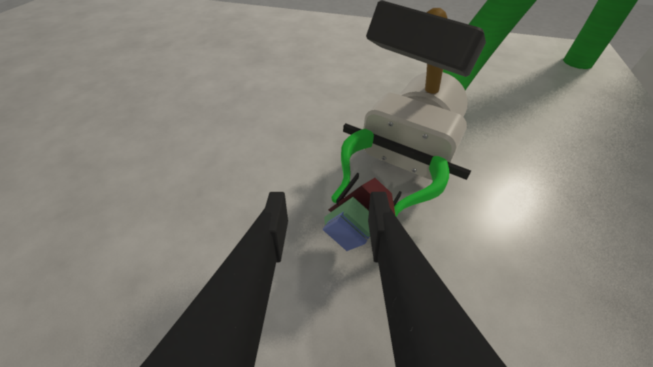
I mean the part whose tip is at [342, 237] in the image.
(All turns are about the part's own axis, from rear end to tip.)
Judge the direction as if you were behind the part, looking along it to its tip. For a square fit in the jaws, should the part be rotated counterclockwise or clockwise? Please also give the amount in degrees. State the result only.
30° clockwise
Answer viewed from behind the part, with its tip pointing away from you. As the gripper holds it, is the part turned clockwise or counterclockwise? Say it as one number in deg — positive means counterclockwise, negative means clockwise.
+30
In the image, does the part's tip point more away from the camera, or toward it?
toward
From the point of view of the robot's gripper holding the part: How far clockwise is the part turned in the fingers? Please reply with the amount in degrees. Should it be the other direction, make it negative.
-30
